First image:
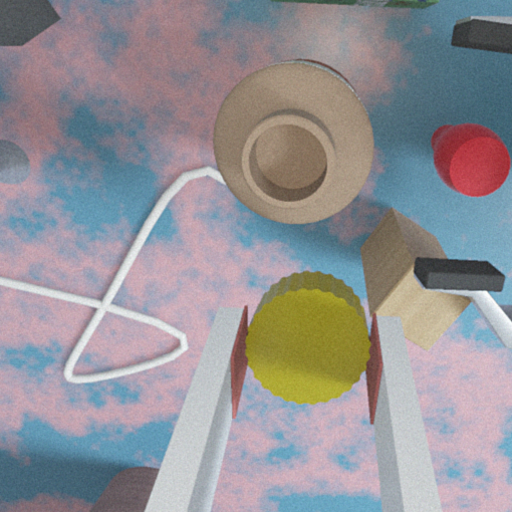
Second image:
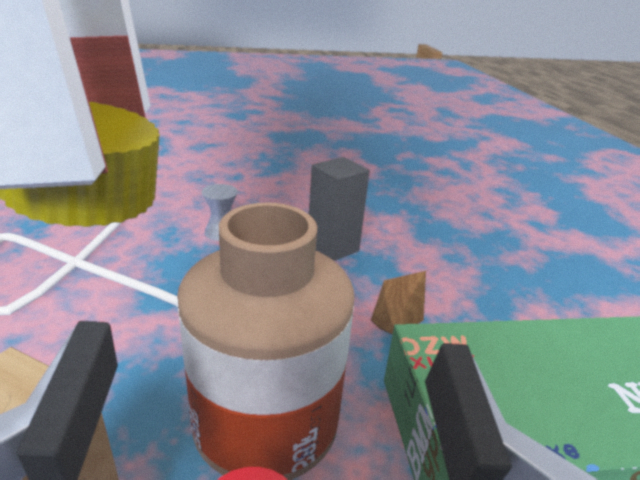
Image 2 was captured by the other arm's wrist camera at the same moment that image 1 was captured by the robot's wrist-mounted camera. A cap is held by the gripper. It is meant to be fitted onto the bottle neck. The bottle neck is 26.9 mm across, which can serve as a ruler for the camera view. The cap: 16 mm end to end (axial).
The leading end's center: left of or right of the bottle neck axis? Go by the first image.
Right
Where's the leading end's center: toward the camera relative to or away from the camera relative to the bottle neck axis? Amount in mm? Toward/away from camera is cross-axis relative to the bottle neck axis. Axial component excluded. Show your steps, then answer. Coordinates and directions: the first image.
The first image: leading end at (310, 323), bottle neck at (288, 164)
The second image: leading end at (82, 191), bottle neck at (268, 224)
Let g be the gap along the axis, d the offset away from the first image's camera, and s the offset to the right in the first image
s ≈ 13.5 mm
In the first image it looks 40.5 mm out along the axis: 0.24 g + 0.95 d - 0.2 s = 40.5
In the second image it looks 6.9 mm out along the axis: 0.87 g + 0.05 d - 0.49 s = 6.9
Solving: g = 13.1 mm, d = 42.2 mm
So: Away, 42.2 mm
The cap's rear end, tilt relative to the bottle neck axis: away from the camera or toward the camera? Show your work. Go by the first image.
If it were straight, the cap would be seen about 32° from end-on
It's seen about 23° from end-on
Its rear end leans 32 - 23 = 9° toward the camera, so its leading end points away from the camera
So: Toward
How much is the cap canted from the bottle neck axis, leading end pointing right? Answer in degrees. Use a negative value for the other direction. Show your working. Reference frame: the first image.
Leading end at (310, 323)
10 mm back along its center line: (309, 338)
If it were straight, that would be at (309, 343)
The difference has a component of 1.1 px left
At about 3.69 px/mm, that's 1.1 / 3.69 = 0.3 mm
Its rear end leans asin(0.3 / 10) = 2° that way, so its leading end points right
So: 2
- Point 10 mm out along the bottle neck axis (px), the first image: (285, 172)
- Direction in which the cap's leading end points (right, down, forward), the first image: [-0.02, -0.22, 0.97]
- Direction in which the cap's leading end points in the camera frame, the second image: [-0.23, 0.85, 0.48]
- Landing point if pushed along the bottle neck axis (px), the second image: (92, 239)
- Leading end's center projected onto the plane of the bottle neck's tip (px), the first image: (312, 301)
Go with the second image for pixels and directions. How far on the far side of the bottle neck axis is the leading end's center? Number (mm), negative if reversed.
-0.6
